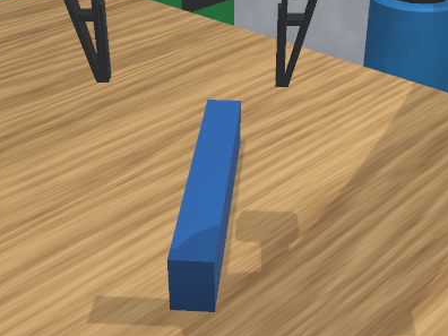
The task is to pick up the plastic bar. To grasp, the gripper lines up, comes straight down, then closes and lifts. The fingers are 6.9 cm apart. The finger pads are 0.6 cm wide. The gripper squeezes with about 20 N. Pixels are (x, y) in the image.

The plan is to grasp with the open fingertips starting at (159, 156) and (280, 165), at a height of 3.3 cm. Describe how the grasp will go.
The fingers miss it, and close on air.
